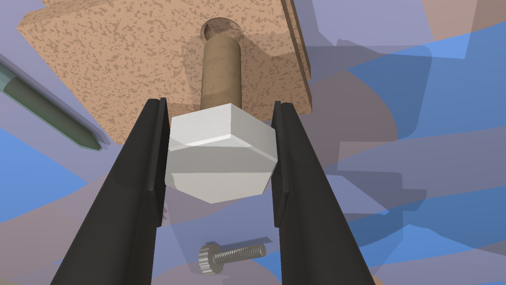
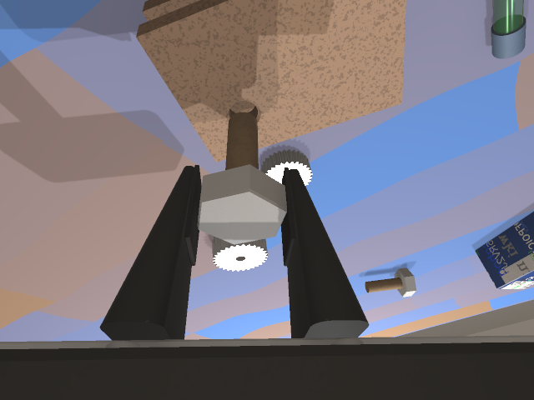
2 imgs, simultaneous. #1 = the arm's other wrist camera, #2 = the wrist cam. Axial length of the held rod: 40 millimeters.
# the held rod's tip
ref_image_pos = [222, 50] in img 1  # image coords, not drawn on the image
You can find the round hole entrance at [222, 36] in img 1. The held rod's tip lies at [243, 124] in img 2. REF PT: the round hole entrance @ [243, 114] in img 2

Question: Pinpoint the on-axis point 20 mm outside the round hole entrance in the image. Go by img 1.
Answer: [213, 86]
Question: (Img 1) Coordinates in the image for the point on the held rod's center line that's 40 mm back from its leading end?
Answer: [219, 172]
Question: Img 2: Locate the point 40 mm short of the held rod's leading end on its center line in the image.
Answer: [240, 219]
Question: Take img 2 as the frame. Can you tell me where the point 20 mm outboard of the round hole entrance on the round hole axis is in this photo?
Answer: [248, 154]
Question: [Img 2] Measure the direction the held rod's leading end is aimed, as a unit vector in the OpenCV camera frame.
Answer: [-0.03, -0.78, 0.62]
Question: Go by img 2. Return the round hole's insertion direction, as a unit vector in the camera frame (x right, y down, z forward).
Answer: [-0.12, -0.79, 0.61]
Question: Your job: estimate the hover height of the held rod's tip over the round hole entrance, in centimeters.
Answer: 0.5 cm
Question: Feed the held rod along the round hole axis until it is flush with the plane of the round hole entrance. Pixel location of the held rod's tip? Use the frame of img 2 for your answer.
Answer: [241, 114]
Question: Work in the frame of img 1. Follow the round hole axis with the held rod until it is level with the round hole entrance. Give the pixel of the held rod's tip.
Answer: [224, 37]
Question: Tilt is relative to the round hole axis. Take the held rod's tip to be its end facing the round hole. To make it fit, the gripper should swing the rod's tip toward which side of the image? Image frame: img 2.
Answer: Left
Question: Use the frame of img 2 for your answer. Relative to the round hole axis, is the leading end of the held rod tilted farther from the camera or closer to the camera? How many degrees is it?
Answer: Farther, 1°
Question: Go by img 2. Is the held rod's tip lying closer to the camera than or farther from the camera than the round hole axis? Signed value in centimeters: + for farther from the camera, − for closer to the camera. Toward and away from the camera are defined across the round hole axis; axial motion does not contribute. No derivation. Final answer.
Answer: 0.0
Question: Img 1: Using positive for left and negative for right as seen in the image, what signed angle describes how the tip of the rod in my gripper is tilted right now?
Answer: 5°
